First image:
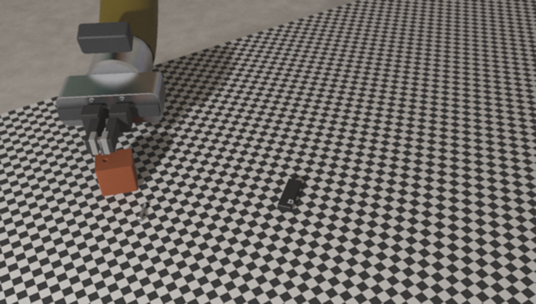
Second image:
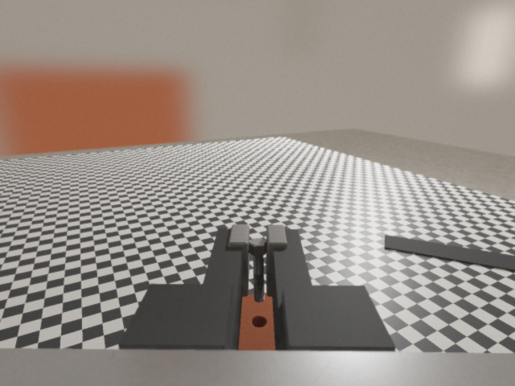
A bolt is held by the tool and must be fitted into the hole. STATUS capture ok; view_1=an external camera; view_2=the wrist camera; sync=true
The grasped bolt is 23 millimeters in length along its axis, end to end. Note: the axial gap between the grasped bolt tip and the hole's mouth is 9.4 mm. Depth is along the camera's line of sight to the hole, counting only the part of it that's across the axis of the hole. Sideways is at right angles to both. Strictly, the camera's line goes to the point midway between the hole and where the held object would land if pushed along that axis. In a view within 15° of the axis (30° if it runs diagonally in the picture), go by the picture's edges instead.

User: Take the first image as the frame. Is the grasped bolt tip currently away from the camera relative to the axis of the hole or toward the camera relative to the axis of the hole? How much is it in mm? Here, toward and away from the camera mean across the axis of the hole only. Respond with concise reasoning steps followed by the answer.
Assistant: The first image: tip at (103, 154), hole at (105, 160)
The second image: tip at (259, 299), hole at (259, 321)
Let g be the gap along the axis, d the offset away from the first image's camera, and s the offset to the right in the first image
s ≈ -0.2 mm
In the first image it looks 7.0 mm out along the axis: 0.78 g + 0.63 d = 7.0
In the second image it looks 7.4 mm out along the axis: 0.75 g - 0.62 d - 0.22 s = 7.4
Solving: g = 9.4 mm, d = -0.5 mm
Final answer: Toward, 0.5 mm
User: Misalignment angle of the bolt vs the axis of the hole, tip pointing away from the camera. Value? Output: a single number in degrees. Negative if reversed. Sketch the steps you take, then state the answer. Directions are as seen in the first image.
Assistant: Tip at (103, 154)
20 mm back along its center line: (99, 140)
If it were straight, that would be at (99, 139)
The difference has a component of 0.9 px toward the camera
At about 0.56 px/mm, that's 0.9 / 0.56 = 1.6 mm
Its rear end leans asin(1.6 / 20) = 5° that way, so its tip points away from the camera
Final answer: 5
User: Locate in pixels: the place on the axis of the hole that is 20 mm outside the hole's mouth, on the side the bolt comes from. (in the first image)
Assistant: (101, 146)
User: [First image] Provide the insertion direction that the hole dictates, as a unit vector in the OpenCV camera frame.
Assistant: [0.03, 0.76, 0.65]
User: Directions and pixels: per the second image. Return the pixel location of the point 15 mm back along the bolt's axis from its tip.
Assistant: (258, 262)
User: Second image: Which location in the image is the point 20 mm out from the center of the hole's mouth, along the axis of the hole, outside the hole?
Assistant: (259, 275)
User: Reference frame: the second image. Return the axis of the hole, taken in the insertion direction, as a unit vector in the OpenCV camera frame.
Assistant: [-0.01, 0.94, 0.33]
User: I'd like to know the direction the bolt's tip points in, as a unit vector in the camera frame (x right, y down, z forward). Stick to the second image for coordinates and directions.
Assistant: [0.02, 0.97, 0.26]
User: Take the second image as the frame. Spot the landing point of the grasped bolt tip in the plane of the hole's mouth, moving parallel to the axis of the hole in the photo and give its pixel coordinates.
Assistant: (259, 320)
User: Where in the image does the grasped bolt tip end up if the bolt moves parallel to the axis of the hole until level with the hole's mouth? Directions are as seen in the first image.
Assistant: (105, 160)
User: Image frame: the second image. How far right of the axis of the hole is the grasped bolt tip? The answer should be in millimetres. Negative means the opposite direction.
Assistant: 0.0
